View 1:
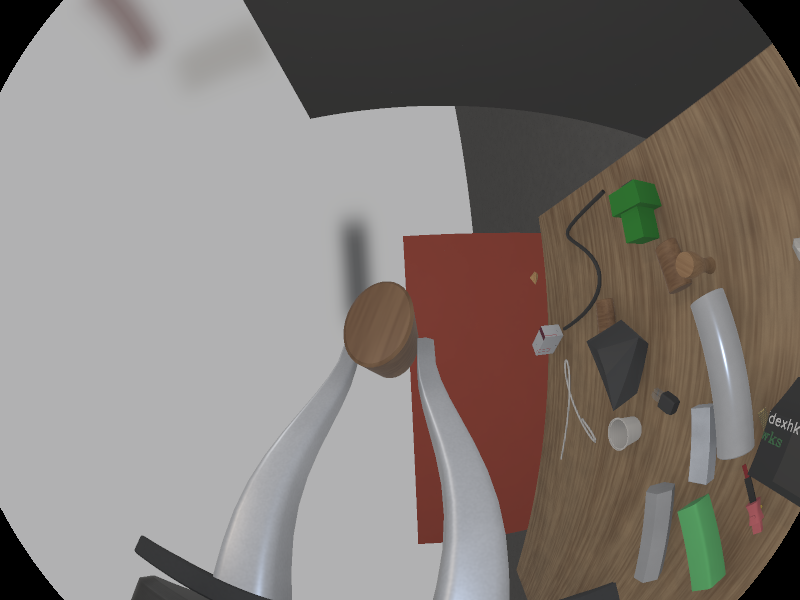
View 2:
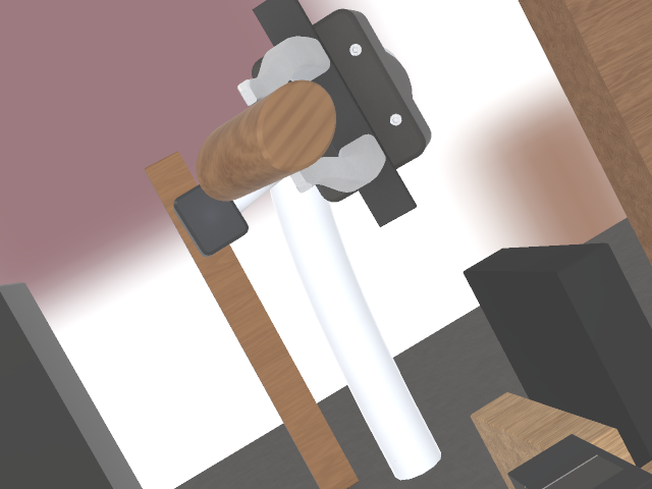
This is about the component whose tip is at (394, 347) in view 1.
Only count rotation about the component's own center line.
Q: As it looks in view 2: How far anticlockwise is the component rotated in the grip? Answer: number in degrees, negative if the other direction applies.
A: 19
